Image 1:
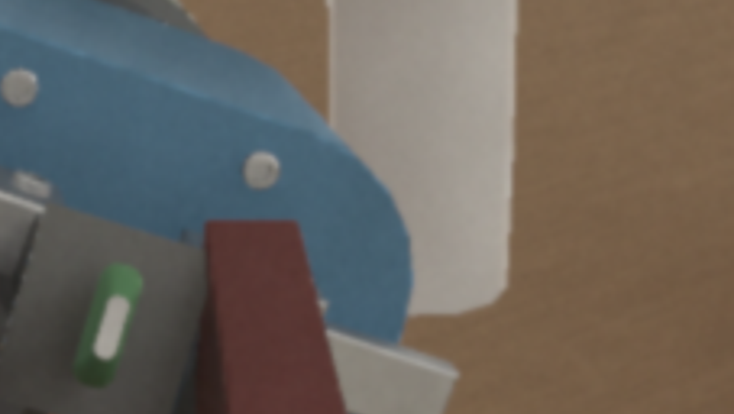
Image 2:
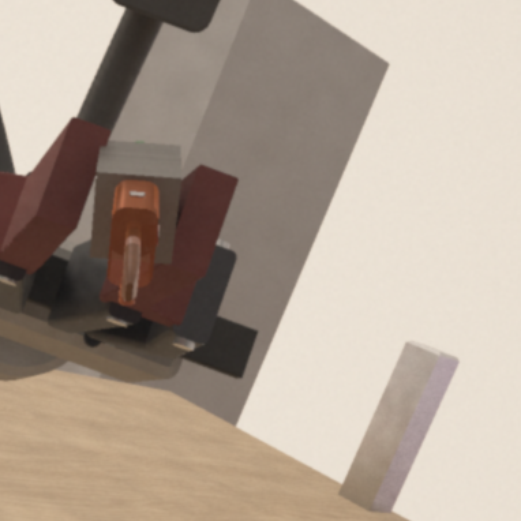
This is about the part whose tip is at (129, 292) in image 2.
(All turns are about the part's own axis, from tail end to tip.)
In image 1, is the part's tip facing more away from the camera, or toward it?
away
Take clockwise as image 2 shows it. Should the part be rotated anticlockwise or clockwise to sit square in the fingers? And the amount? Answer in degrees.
clockwise, 17 deg
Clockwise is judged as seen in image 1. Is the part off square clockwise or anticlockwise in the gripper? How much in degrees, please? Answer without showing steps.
clockwise, 17 deg
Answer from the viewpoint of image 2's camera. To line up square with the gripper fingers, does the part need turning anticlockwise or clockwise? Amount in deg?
clockwise, 17 deg
